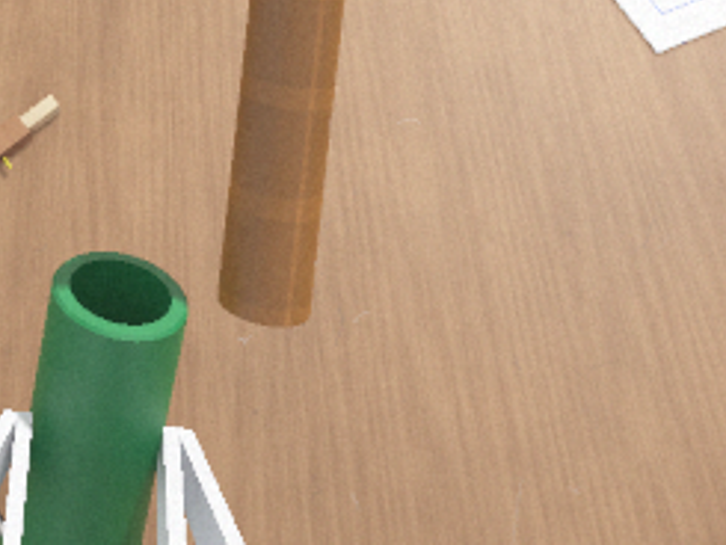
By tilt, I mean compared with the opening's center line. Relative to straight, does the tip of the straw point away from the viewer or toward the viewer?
toward

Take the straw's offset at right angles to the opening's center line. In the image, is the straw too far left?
No

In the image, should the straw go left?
Yes

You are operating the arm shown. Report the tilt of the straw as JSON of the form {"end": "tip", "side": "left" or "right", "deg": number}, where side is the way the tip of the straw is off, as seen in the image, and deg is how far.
{"end": "tip", "side": "right", "deg": 5}
